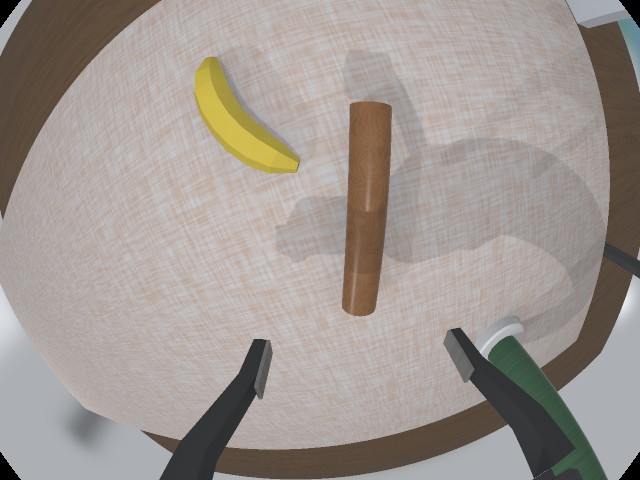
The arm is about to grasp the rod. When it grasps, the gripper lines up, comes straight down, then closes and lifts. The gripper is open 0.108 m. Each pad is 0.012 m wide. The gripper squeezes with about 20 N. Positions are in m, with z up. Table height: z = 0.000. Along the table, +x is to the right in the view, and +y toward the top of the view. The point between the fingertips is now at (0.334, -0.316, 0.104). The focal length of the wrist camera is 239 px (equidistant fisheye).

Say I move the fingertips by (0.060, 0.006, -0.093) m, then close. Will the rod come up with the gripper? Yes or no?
No

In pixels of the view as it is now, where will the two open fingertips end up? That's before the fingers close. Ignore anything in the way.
(355, 269) and (458, 264)

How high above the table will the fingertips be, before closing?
0.011 m

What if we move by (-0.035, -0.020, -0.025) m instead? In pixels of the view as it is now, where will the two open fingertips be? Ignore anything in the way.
(235, 338) and (381, 338)

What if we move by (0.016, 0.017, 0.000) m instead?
(296, 327) and (472, 313)
